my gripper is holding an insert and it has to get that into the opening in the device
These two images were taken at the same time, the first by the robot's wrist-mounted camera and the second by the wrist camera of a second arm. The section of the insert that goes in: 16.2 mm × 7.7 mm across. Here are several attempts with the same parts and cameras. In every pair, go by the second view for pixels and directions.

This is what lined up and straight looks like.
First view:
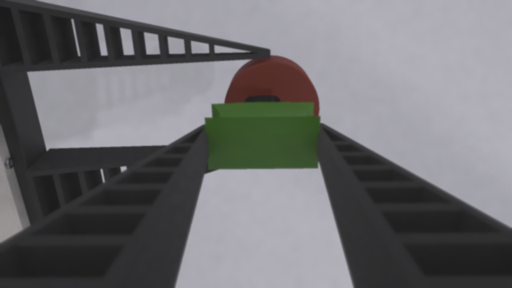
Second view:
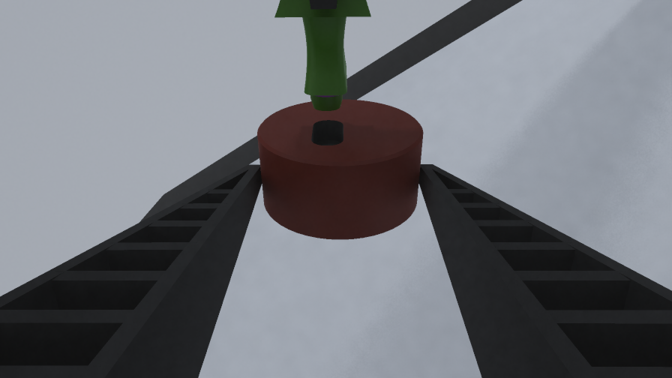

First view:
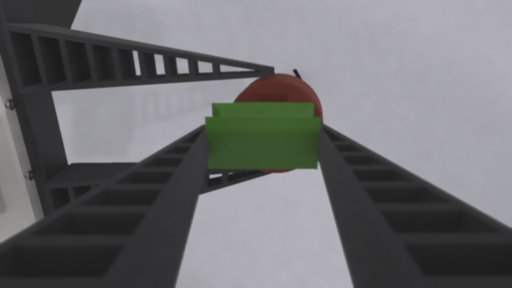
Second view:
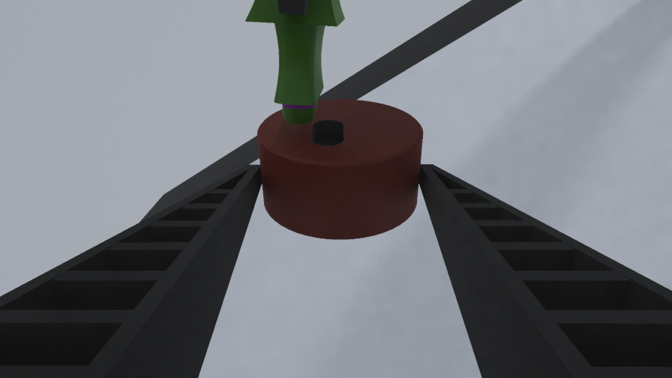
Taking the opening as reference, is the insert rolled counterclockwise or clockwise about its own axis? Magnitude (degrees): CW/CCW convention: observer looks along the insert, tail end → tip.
Clockwise, 3°
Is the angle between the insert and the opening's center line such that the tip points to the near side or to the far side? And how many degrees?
Near side, 8°
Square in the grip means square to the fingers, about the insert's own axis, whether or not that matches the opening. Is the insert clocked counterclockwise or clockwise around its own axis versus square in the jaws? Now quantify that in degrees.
Clockwise, 1°
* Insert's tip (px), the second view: (300, 117)
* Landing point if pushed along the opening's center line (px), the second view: (301, 132)
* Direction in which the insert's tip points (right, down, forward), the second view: [-0.05, 0.93, 0.37]

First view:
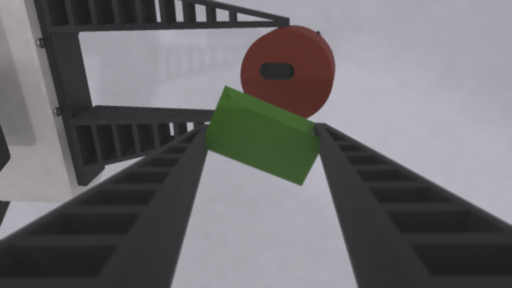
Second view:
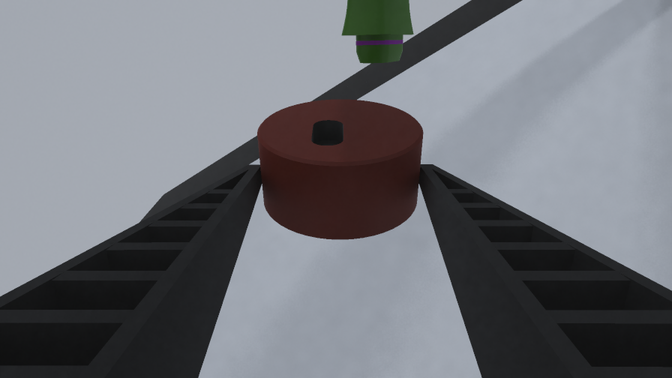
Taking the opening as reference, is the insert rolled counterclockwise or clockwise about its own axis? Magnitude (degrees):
Clockwise, 24°
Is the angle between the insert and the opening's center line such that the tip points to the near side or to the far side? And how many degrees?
Near side, 13°
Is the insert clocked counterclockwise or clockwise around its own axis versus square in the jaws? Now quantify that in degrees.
Clockwise, 24°
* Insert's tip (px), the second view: (380, 61)
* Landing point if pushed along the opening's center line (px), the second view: (377, 136)
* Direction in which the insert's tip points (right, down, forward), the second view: [0.03, 0.96, 0.29]

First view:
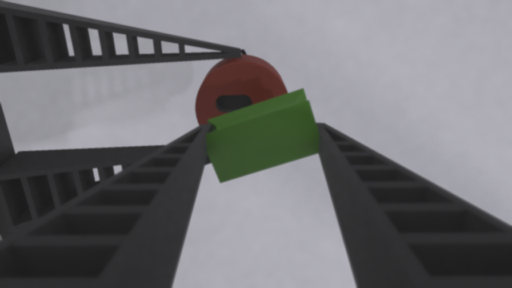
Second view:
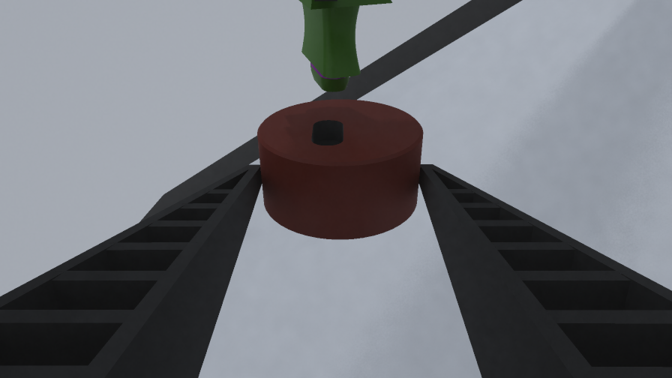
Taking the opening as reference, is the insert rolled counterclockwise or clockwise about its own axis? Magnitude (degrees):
Counterclockwise, 18°
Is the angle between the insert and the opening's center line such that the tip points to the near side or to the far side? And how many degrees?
Far side, 2°
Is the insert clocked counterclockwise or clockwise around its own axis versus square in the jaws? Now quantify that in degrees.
Counterclockwise, 18°
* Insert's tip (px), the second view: (329, 83)
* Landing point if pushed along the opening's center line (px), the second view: (330, 114)
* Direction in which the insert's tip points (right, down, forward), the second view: [0.01, 0.85, 0.53]
